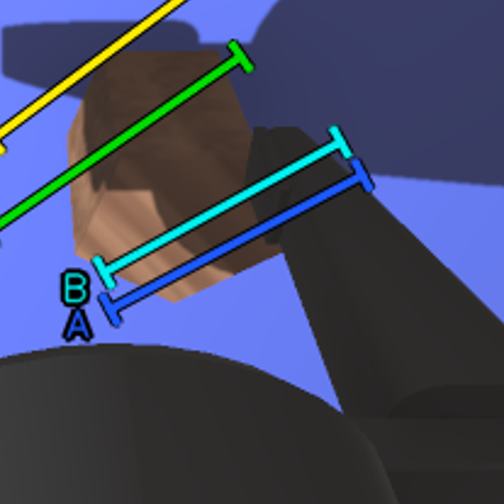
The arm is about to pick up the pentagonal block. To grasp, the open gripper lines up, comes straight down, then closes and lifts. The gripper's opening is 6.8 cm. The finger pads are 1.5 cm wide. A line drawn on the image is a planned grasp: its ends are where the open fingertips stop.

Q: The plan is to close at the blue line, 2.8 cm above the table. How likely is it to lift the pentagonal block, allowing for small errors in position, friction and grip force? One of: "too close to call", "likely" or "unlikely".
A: likely
